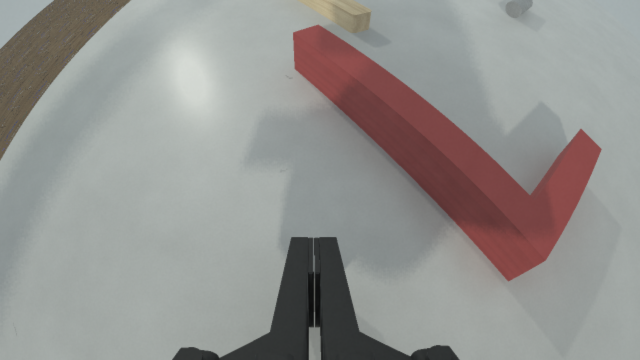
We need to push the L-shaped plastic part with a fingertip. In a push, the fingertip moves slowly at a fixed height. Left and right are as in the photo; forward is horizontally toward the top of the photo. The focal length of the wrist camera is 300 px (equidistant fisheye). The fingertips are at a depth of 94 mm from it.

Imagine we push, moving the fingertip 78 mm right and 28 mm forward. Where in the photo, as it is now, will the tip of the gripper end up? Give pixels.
(500, 191)

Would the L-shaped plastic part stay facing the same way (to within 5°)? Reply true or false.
false

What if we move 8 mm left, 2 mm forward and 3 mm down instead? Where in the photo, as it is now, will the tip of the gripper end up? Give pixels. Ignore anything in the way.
(290, 262)

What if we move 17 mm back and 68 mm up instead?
(311, 225)

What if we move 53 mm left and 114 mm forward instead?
(224, 60)
